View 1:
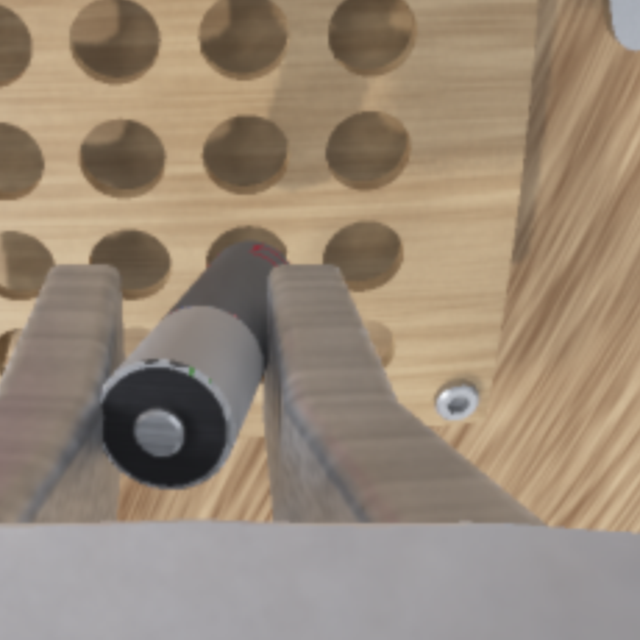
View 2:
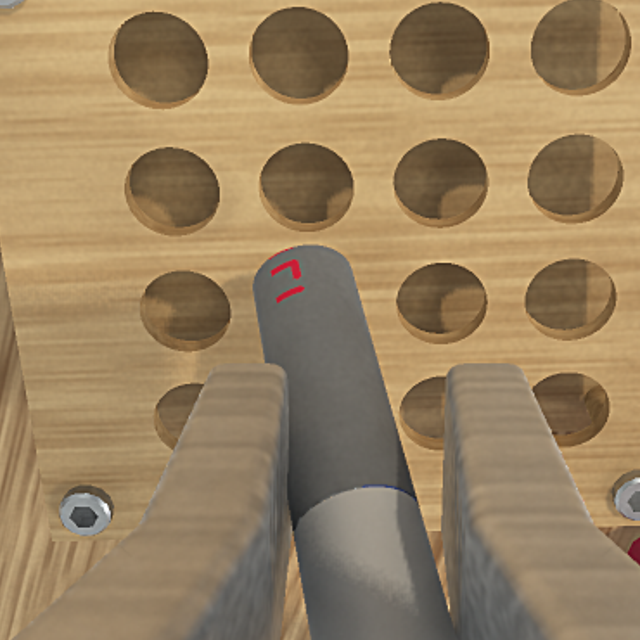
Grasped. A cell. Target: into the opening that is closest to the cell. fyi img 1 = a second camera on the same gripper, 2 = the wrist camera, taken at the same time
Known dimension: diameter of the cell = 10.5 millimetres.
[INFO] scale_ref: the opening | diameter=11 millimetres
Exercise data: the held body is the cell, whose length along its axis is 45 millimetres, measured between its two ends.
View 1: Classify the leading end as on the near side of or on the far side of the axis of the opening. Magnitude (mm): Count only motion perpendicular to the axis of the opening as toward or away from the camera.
5 mm to the near side
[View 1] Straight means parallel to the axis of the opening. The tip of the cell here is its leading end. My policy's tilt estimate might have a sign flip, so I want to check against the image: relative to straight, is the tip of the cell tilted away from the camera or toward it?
The tip is tilted away from the camera.
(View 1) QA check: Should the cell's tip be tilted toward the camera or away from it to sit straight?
The tip should be tilted 19° toward the camera.
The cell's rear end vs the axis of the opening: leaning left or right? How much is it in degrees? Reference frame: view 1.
10 deg left
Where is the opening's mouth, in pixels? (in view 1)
[247, 262]
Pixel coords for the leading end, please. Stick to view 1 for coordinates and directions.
[252, 283]
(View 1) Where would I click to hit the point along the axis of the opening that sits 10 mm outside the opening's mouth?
[251, 303]
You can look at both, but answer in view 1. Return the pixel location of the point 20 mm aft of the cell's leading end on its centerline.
[221, 333]
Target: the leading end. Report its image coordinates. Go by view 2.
[302, 280]
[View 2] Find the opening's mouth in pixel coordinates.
[306, 188]
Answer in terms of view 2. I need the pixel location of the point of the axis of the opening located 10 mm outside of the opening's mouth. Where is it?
[300, 222]
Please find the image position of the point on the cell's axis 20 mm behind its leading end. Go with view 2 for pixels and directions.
[337, 436]
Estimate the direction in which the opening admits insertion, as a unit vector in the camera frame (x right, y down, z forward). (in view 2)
[0.00, -0.34, 0.94]
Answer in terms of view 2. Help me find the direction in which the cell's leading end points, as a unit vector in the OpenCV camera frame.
[-0.21, -0.60, 0.77]
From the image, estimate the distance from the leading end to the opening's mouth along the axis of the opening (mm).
13
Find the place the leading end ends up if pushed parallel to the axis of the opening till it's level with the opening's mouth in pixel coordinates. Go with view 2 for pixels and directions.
[309, 228]
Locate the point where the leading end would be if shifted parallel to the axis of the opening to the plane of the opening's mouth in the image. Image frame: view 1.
[246, 228]
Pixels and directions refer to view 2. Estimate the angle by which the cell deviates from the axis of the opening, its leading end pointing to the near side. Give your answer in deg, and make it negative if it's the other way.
+16
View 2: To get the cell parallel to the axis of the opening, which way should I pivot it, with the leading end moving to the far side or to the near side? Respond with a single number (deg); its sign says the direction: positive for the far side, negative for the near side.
+16
